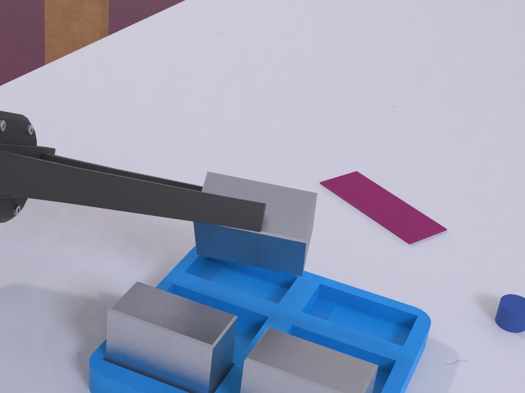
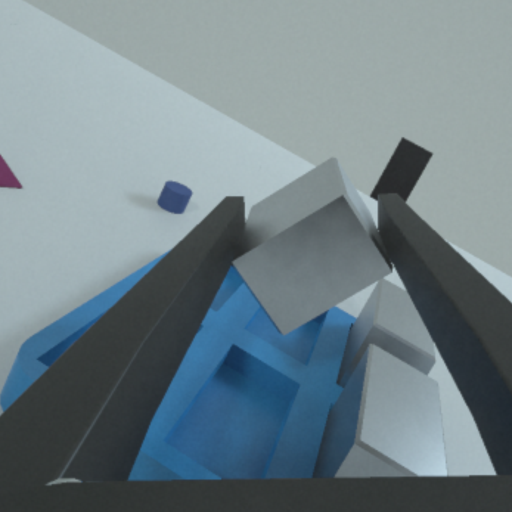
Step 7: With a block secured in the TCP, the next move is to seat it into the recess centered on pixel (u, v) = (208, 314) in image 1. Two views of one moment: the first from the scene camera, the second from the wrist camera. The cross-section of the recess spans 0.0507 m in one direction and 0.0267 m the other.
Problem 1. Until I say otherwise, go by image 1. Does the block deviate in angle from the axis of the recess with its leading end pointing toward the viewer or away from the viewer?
Away

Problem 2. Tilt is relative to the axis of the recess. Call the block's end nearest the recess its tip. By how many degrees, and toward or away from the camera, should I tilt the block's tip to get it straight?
31 degrees, toward the camera.

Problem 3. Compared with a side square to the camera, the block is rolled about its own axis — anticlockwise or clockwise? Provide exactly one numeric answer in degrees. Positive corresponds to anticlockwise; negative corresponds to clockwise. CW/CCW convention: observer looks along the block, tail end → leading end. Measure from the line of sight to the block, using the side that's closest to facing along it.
-12

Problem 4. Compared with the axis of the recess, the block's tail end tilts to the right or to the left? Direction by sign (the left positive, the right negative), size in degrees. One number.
4

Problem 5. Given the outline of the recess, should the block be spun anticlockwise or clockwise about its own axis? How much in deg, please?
Clockwise, 12°

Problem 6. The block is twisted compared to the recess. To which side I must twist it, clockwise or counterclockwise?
Clockwise

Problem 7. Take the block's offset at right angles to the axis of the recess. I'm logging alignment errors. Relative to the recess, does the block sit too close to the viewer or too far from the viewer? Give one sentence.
It sits too far from the viewer.

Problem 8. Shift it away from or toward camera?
Toward
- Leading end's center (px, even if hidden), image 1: (255, 242)
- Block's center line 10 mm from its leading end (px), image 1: (255, 232)
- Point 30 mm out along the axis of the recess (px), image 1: (213, 261)
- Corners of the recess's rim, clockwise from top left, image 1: (172, 283), (269, 316), (246, 348), (146, 312)
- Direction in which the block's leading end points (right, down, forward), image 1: [-0.01, 0.49, 0.87]
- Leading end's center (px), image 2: (262, 263)
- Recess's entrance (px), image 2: (242, 408)
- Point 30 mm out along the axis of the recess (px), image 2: (288, 324)
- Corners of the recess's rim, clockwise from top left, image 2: (233, 343), (300, 384), (256, 500), (162, 440)
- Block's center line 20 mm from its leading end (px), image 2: (317, 230)
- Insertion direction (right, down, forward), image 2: [-0.45, 0.87, 0.18]
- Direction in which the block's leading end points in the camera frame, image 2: [-0.85, 0.52, 0.09]
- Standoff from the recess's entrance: 36.2 mm
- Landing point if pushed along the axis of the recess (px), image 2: (213, 357)
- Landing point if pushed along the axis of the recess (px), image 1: (247, 306)
